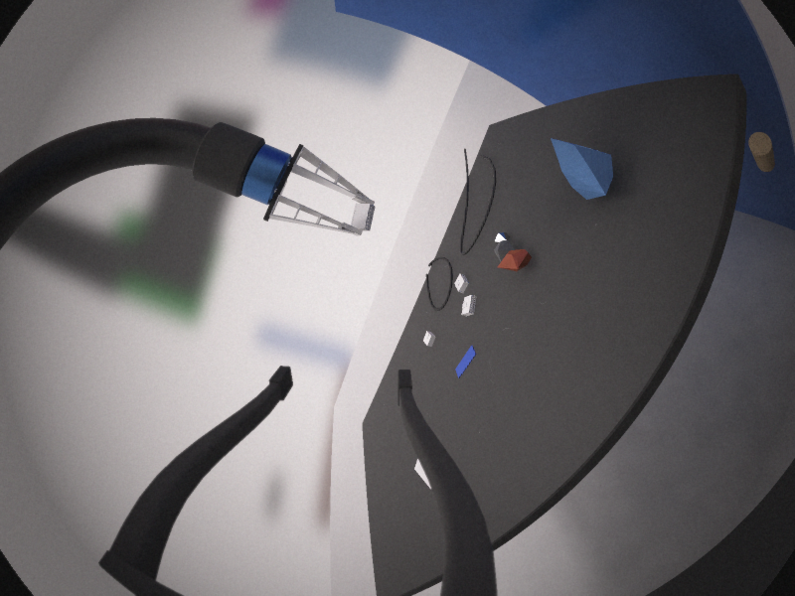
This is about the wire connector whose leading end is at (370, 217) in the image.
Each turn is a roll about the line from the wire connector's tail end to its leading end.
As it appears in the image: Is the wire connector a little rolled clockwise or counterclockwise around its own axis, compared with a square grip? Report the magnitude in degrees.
Counterclockwise, 8.6°
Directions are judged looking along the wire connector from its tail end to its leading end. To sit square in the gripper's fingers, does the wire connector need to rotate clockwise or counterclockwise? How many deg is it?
Counterclockwise, 8.6°
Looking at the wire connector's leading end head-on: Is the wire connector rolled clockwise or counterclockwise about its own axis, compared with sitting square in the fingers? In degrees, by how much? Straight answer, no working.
Counterclockwise, 8.6°
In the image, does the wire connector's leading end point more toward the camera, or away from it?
Toward
